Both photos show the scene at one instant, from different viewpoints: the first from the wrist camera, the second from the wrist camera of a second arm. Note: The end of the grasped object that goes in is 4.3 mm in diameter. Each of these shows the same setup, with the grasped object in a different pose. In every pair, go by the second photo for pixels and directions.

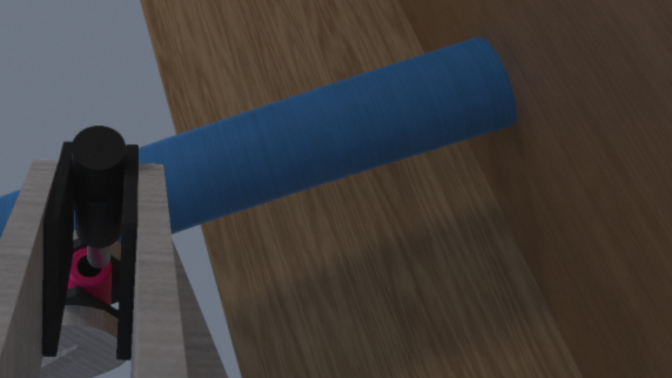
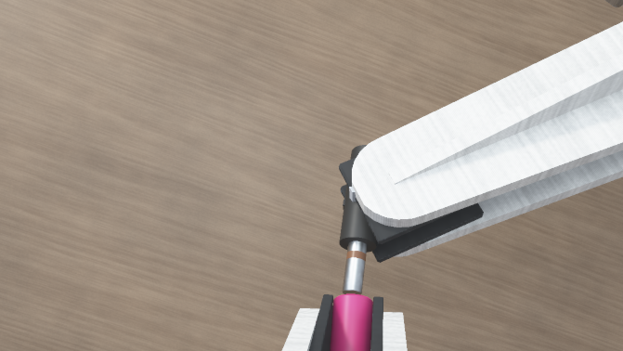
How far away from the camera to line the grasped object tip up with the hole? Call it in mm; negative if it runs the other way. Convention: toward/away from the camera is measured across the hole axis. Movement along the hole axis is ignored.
-2
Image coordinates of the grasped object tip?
[351, 293]
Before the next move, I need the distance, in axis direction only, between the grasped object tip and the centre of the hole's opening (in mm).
2

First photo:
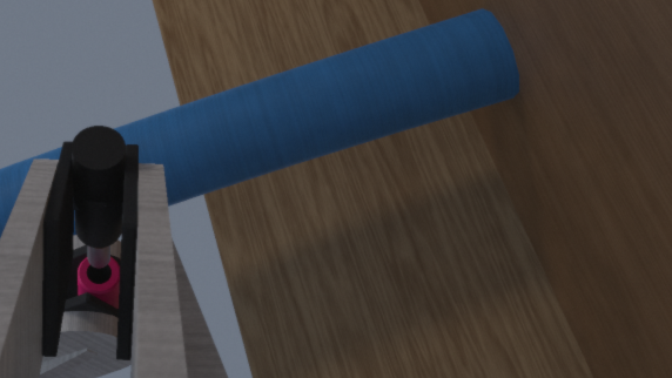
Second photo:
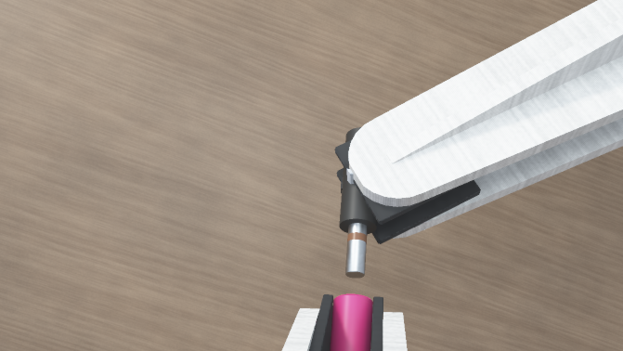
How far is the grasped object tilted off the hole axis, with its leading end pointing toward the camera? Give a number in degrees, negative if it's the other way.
0
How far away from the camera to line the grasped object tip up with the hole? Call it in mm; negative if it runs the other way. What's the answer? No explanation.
0
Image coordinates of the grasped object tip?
[354, 274]
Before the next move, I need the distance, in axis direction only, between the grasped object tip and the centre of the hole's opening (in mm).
6

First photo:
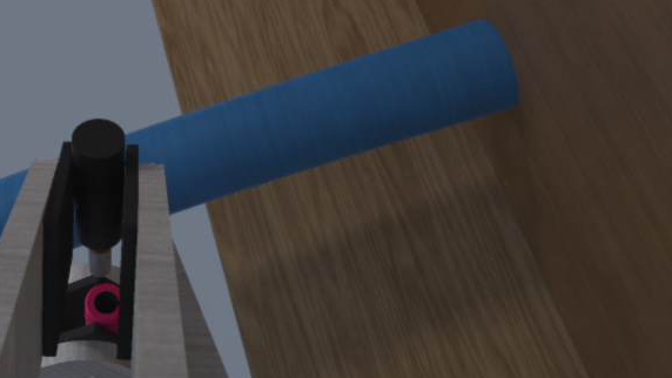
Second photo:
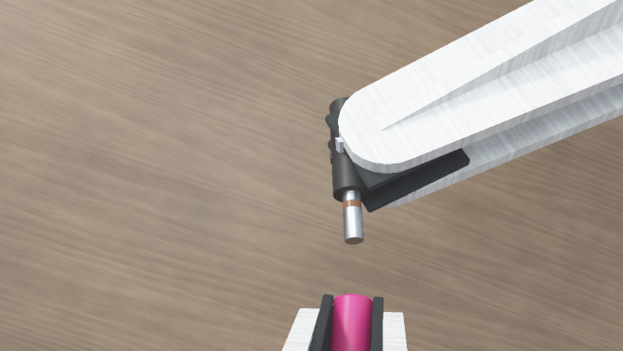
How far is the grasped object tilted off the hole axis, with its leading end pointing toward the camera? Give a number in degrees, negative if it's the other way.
-1
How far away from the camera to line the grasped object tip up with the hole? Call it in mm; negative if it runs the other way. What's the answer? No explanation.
1
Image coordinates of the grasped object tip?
[354, 240]
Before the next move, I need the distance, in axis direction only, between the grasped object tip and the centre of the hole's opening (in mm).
13

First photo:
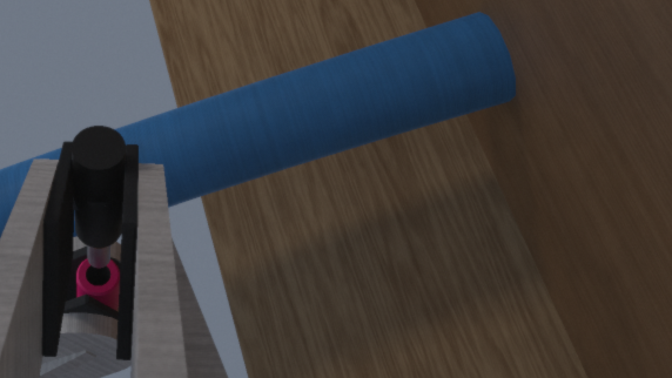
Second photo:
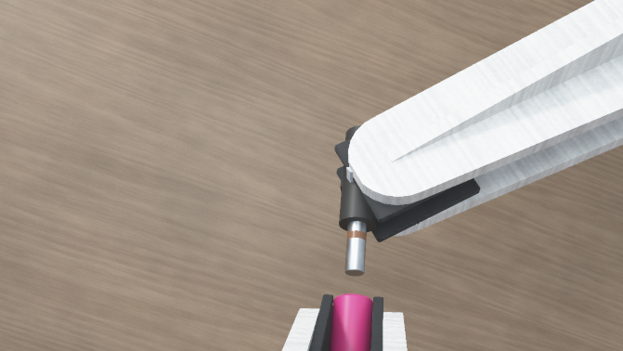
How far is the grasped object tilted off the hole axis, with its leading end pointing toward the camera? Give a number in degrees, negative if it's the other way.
0
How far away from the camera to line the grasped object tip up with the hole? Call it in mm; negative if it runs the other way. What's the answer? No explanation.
0
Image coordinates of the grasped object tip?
[354, 272]
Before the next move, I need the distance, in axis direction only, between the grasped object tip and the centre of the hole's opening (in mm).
6
